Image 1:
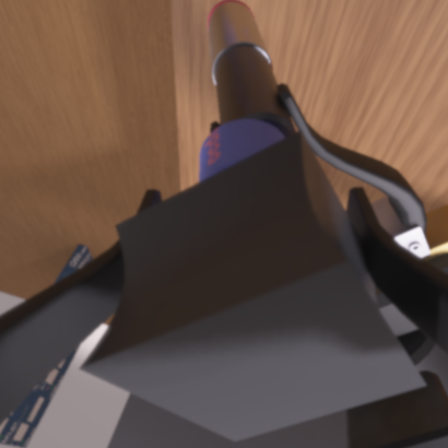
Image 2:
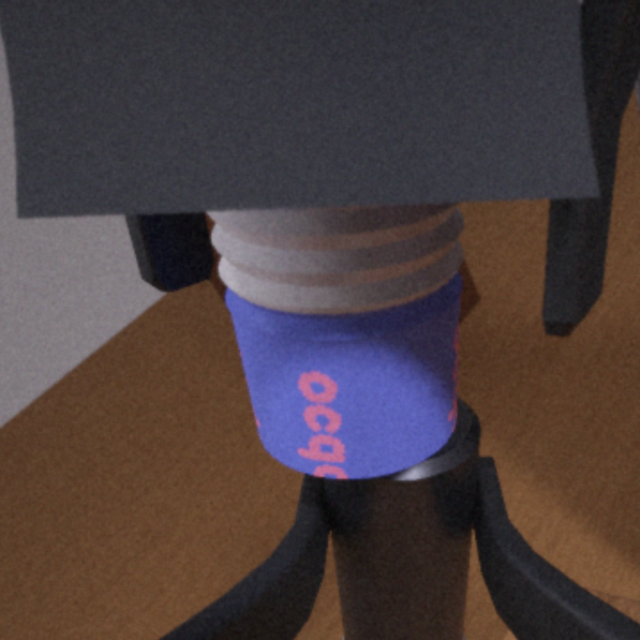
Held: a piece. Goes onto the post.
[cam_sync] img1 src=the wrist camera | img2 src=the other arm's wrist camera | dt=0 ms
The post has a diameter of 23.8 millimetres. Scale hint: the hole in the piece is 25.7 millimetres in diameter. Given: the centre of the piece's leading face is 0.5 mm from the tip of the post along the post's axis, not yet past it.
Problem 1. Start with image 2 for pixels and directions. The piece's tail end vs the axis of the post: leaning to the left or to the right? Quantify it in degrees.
Left, 1°
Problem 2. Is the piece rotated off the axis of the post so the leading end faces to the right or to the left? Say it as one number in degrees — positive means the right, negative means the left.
1
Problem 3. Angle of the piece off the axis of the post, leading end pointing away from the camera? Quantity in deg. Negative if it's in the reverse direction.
-1
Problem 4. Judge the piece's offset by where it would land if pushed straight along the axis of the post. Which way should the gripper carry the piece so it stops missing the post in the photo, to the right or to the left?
It should carry it to the right.
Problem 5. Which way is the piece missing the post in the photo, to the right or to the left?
It's missing it to the left.
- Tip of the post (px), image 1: (261, 149)
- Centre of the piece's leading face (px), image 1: (245, 158)
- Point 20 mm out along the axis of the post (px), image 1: (271, 190)
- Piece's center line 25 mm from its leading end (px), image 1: (252, 214)
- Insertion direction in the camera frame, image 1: [-0.12, -0.65, 0.75]
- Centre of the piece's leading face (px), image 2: (358, 416)
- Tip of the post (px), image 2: (399, 418)
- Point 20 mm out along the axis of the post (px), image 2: (396, 285)
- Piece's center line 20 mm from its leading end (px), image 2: (344, 281)
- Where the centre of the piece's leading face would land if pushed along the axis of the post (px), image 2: (358, 419)
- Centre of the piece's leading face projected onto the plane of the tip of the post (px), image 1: (244, 157)
